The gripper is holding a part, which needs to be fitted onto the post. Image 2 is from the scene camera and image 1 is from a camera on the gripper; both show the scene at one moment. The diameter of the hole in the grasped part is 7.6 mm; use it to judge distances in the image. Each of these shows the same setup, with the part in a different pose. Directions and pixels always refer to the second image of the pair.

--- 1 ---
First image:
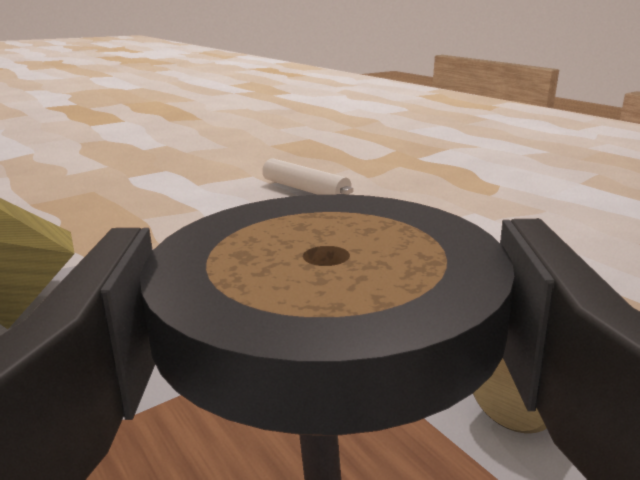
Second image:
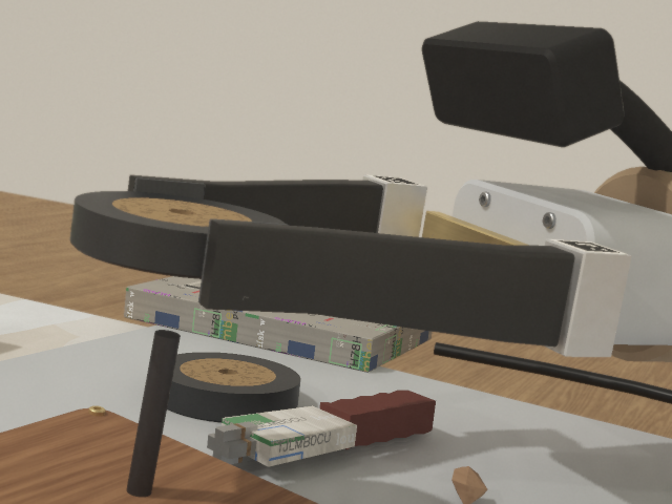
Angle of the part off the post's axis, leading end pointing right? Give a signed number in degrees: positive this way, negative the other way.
3

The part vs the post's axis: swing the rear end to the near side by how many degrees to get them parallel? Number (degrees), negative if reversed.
2

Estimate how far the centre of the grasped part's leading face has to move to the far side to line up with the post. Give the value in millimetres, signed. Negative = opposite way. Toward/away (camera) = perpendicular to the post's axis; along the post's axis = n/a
-3.1

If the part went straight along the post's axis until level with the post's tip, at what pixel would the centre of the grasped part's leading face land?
[163, 330]

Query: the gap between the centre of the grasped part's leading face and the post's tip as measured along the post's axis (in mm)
21.9 mm

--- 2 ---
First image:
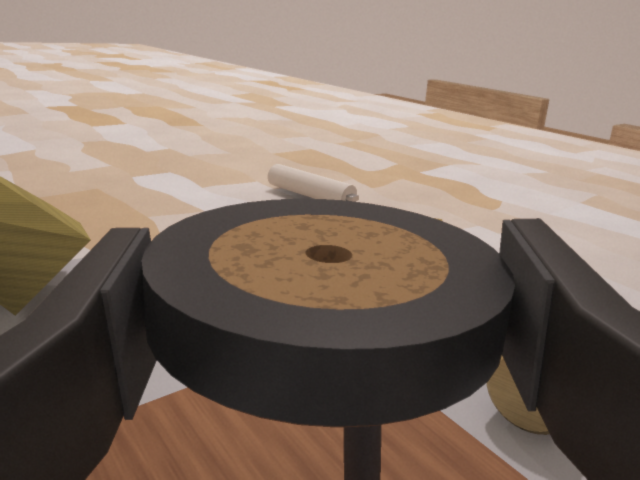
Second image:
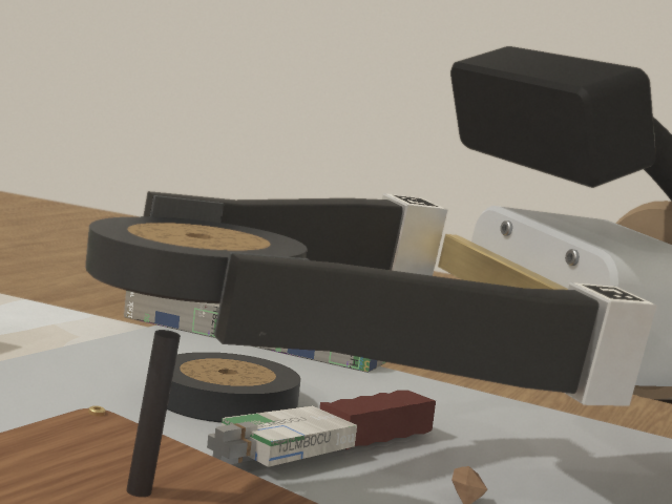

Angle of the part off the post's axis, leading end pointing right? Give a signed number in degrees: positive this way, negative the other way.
4

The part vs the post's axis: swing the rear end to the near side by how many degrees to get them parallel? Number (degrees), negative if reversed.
3

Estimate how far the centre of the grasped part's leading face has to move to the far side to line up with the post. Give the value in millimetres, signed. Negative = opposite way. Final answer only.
5.1

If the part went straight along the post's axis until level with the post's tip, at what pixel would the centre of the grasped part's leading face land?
[183, 342]

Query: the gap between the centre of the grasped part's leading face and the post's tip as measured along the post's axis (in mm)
17.9 mm

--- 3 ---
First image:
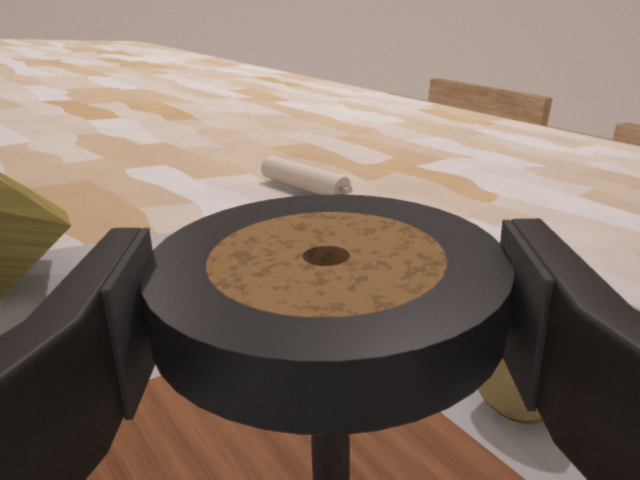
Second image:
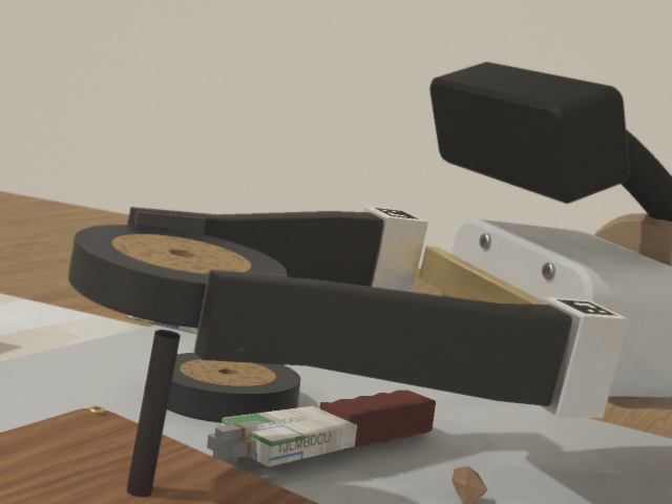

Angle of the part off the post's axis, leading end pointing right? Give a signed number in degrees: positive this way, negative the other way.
0

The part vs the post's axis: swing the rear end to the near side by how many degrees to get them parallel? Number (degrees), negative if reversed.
0

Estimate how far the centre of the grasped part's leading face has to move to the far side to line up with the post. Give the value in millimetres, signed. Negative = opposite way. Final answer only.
0.0

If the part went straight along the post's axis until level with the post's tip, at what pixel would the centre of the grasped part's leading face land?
[167, 334]

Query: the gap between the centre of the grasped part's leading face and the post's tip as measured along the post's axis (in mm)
11.3 mm

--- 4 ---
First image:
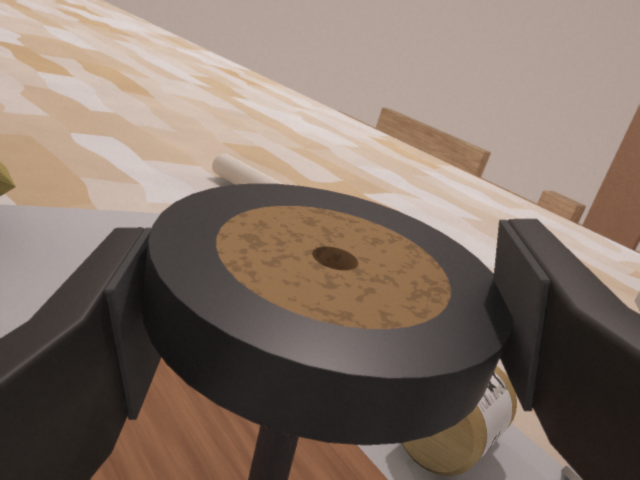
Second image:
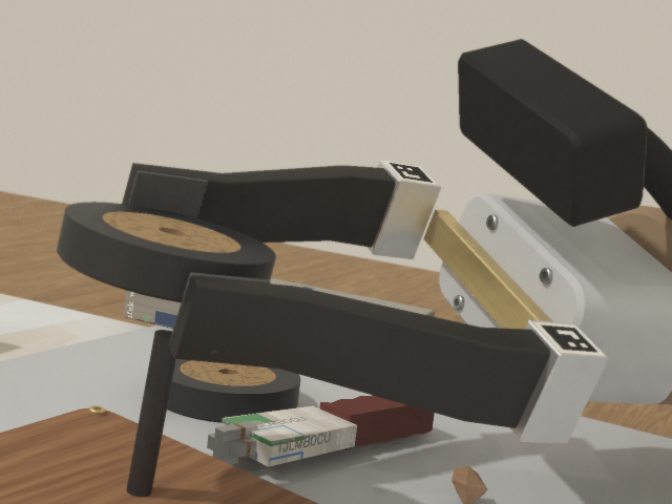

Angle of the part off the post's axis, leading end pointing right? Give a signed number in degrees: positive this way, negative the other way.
-3

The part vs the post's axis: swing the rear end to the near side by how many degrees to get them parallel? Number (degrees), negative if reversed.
1

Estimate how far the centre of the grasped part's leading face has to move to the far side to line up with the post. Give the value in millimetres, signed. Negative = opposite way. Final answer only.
-1.0

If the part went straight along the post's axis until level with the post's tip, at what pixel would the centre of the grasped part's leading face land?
[152, 330]

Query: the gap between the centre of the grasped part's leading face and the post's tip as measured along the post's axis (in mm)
16.5 mm

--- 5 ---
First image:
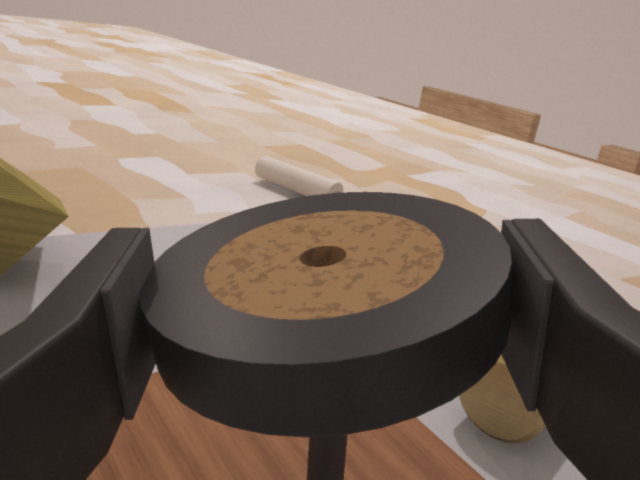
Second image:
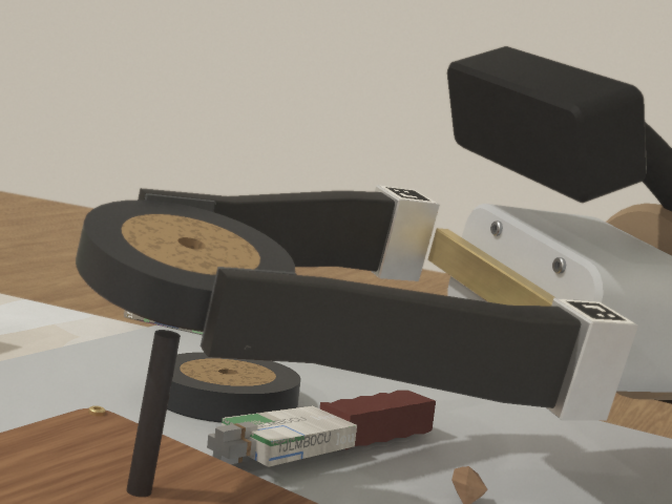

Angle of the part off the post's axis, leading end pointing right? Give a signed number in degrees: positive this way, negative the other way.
-4

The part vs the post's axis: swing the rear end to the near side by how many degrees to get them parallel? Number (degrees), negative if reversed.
-9

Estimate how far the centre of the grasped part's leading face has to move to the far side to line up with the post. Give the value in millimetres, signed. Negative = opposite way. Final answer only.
0.6

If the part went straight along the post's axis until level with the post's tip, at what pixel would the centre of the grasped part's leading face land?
[171, 335]

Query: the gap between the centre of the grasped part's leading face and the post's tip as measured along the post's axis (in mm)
15.2 mm

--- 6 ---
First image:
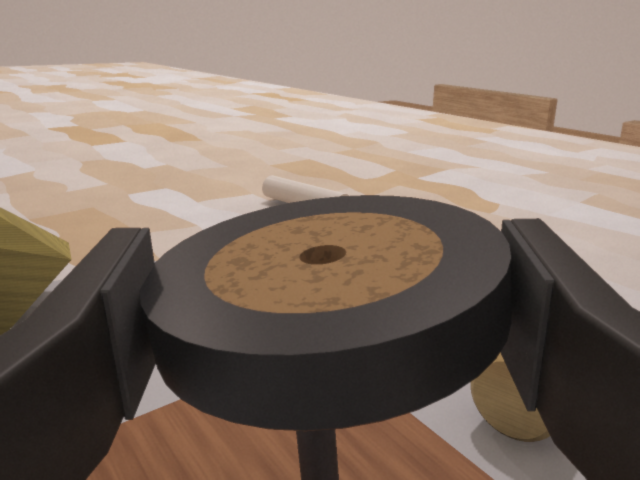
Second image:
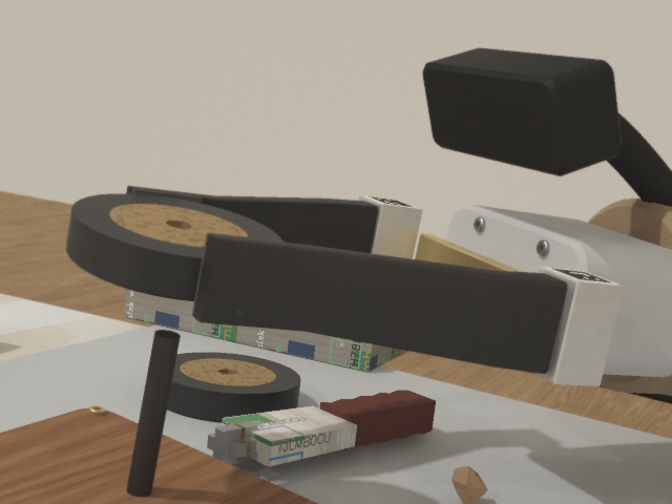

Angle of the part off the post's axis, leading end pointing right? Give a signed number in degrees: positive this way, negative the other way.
0

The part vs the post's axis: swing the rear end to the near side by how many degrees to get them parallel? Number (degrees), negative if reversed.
-3

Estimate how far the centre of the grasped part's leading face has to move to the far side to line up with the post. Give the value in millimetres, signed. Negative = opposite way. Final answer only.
-3.6

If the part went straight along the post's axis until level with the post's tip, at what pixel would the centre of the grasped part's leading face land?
[160, 328]

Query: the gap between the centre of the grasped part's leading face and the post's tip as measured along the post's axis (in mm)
18.3 mm
